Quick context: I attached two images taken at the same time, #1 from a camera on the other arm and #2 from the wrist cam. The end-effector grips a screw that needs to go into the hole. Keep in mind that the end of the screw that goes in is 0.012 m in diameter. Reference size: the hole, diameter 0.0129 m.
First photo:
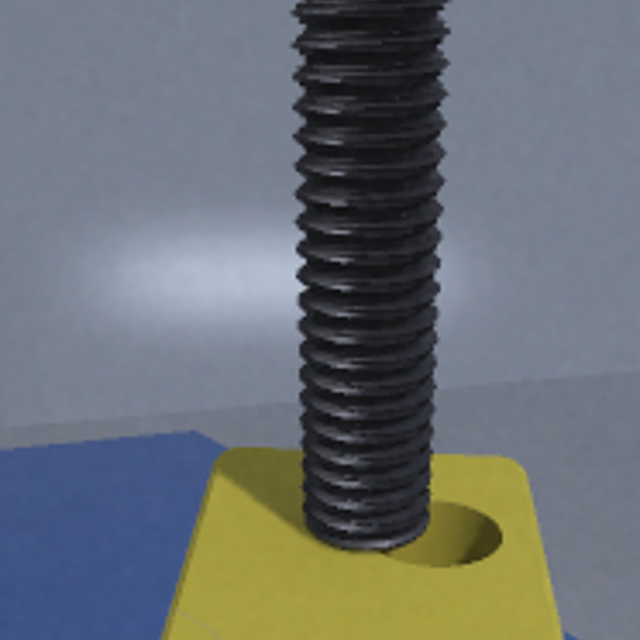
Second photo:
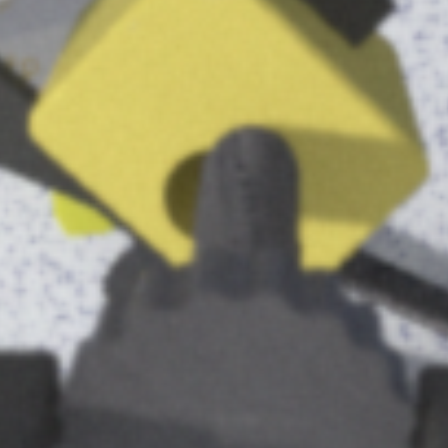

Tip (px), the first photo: (366, 522)
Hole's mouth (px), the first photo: (432, 532)
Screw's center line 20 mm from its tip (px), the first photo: (368, 315)
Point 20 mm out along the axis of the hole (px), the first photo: (447, 322)
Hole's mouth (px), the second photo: (213, 197)
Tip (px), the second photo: (251, 168)
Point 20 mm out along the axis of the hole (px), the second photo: (207, 261)
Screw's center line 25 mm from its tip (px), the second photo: (247, 238)
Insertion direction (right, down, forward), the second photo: [0.02, -0.39, 0.92]
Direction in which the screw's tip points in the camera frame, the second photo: [0.03, -0.36, 0.93]
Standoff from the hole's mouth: 0.4 mm
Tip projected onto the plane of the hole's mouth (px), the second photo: (251, 167)
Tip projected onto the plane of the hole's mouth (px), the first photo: (366, 526)

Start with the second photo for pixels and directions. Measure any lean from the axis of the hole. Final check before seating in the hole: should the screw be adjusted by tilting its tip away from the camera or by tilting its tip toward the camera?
It should be adjusted by tilting its tip 2° toward the camera.

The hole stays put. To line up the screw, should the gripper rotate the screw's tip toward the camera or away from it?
Rotate the tip 2° toward the camera.

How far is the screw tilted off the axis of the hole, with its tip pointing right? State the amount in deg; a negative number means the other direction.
1

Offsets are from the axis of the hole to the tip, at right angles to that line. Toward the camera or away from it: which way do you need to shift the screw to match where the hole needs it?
Away

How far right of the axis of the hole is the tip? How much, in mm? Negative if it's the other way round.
4.5

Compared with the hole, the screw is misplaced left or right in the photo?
Right

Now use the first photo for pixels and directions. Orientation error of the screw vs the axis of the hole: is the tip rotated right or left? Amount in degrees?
Right, 1°

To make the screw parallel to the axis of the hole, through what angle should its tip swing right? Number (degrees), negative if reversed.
-1
